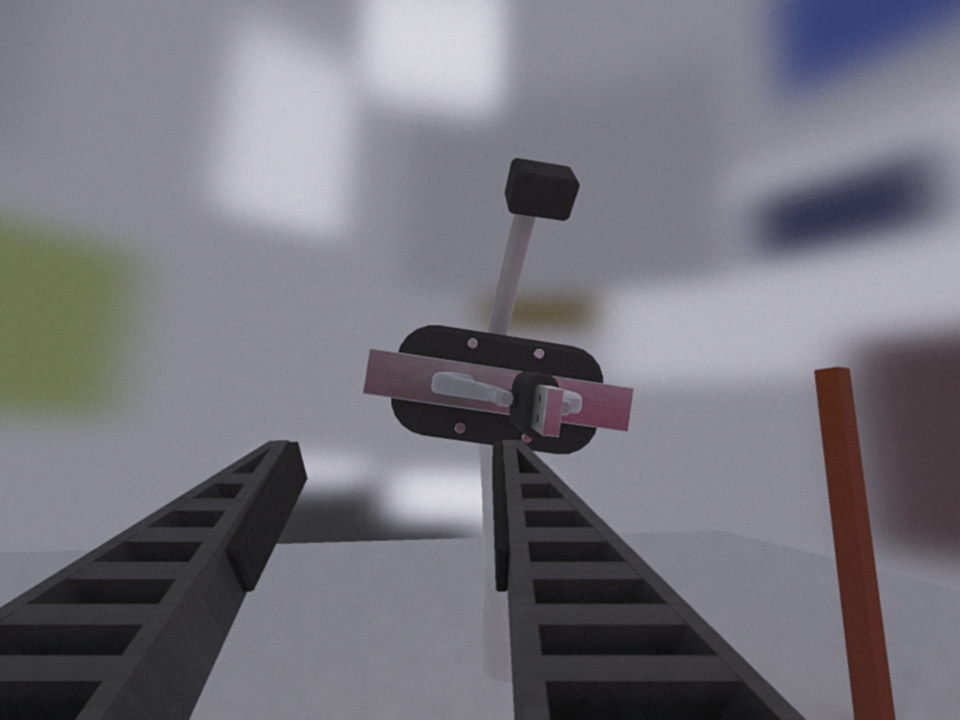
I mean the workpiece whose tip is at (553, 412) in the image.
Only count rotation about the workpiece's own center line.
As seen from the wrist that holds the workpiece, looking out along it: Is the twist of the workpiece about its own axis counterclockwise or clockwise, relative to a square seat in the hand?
Clockwise
